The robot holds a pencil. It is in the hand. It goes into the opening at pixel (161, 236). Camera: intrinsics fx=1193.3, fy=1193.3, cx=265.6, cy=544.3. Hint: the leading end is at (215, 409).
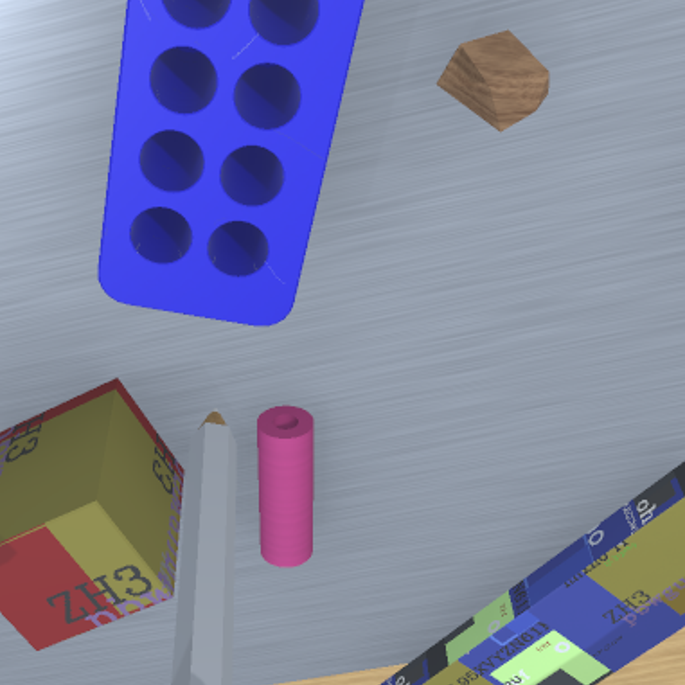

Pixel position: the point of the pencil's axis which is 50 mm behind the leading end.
(205, 616)
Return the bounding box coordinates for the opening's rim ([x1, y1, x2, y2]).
[130, 207, 191, 263]
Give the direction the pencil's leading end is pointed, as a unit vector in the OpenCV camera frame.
[-0.01, -0.61, 0.79]
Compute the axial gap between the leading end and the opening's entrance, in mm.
81.4 mm
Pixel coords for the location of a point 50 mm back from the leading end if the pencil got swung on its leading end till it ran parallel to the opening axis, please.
(202, 633)
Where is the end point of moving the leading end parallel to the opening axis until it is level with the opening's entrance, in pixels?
(227, 189)
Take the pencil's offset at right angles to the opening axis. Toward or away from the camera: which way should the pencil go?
Away from the camera
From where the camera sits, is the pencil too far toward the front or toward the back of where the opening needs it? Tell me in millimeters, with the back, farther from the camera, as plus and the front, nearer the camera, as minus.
-12.4 mm
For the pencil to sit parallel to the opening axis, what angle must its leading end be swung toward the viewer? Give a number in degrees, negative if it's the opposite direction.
3
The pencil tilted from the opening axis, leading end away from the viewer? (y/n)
yes
